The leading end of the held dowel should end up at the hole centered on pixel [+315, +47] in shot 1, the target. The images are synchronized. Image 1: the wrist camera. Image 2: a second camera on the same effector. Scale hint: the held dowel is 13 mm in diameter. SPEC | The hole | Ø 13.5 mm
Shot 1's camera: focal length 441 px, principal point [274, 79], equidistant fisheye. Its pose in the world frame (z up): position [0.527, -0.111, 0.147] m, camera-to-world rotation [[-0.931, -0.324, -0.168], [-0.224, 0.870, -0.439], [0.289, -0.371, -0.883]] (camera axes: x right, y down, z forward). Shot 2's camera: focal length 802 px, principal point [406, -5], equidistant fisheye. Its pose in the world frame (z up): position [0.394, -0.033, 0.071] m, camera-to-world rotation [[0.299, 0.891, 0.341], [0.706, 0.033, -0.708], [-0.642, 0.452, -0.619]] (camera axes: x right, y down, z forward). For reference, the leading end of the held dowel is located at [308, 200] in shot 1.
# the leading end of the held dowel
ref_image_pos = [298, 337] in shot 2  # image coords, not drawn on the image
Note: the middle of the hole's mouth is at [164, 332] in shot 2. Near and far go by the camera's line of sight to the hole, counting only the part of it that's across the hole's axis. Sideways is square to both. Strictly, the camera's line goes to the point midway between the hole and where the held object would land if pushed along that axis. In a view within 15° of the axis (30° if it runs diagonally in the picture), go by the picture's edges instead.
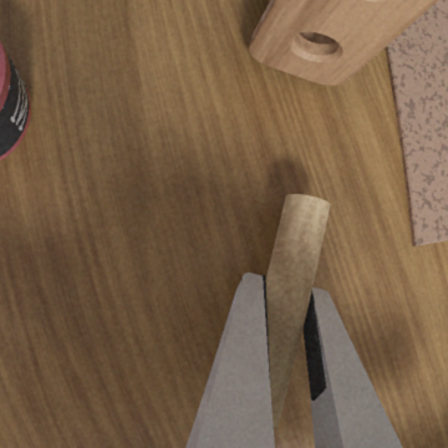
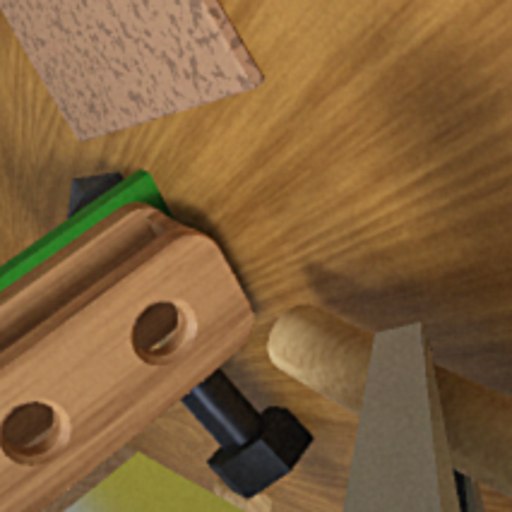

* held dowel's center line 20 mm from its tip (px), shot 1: [292, 267]
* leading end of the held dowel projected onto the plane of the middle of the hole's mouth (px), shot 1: [333, 73]
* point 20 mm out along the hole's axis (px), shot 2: [212, 367]
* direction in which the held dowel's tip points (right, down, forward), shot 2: [-0.71, -0.04, 0.71]

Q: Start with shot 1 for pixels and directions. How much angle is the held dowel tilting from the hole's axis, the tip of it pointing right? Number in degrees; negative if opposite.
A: 0
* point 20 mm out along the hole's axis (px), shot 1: [302, 108]
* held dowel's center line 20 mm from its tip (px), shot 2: [375, 380]
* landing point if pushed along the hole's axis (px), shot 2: [179, 268]

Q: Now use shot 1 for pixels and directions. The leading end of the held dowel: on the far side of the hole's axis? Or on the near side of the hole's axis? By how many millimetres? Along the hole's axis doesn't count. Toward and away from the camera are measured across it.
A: 13.3 mm to the far side

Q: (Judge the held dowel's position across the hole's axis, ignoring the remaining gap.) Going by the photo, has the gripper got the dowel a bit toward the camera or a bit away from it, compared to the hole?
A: A bit away from the camera, 13.3 mm.
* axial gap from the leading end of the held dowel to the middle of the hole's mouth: 42.2 mm
